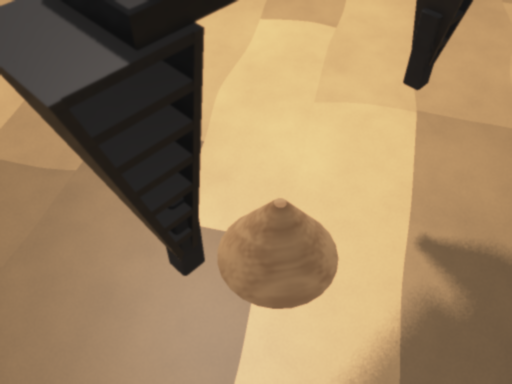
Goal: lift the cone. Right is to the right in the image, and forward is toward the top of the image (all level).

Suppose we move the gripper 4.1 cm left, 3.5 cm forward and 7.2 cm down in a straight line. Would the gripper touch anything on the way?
Yes.
